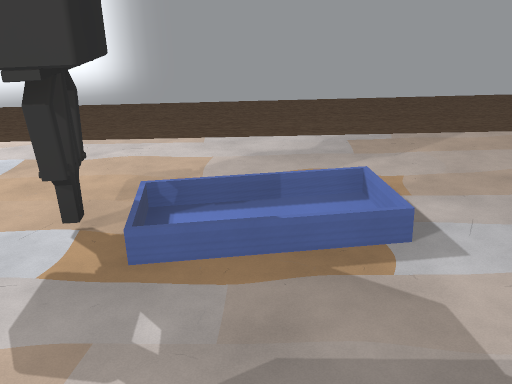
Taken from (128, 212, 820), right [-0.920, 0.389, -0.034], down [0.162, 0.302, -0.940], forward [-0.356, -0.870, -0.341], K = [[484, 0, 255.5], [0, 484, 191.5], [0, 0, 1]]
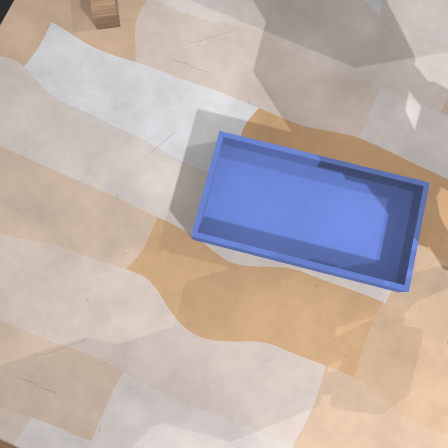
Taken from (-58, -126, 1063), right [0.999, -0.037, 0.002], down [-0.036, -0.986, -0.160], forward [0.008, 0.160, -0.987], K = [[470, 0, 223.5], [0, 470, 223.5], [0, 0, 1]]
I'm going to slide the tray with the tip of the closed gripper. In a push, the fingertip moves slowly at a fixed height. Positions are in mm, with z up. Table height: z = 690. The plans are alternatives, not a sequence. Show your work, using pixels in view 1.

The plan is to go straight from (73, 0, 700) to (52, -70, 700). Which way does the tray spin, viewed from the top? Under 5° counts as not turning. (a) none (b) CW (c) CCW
Center of mass: (264, 215)
Path: (202, 270) to (201, 215)
Looking along the push, its line passes 41 mm left of the center of mass.
Pushing on the left turns it clockwise.
Answer: b

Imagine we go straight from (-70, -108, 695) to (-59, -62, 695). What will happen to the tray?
Center of mass: (264, 215)
Path: (332, 178) to (353, 198)
Looking along the push, its line passes 69 mm left of the center of mass.
Pushing on the left turns it clockwise.
Answer: It slides, and turns clockwise by about 15° (seen from above).

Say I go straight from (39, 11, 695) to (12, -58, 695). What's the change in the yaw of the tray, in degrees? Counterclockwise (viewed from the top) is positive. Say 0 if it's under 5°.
Center of mass: (264, 215)
Path: (272, 274) to (265, 218)
Looking along the push, its line passes 1 mm right of the center of mass.
That leaves almost no lever to turn it.
Answer: 0

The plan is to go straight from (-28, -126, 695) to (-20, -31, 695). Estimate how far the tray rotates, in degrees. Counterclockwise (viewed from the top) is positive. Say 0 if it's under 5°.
Center of mass: (264, 215)
Path: (276, 179) to (328, 223)
Looking along the push, its line passes 34 mm left of the center of mass.
Pushing on the left turns it clockwise.
Answer: -37

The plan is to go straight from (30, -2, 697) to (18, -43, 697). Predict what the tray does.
Center of mass: (264, 215)
Path: (276, 256) to (266, 225)
Looking along the push, its line passes 1 mm left of the center of mass.
That leaves almost no lever to turn it.
Answer: It slides along with almost no turn.

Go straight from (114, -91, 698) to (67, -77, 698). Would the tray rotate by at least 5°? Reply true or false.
Center of mass: (264, 215)
Path: (99, 225) to (176, 220)
The line of the push goes through the center of mass.
That leaves almost no lever to turn it.
Answer: false
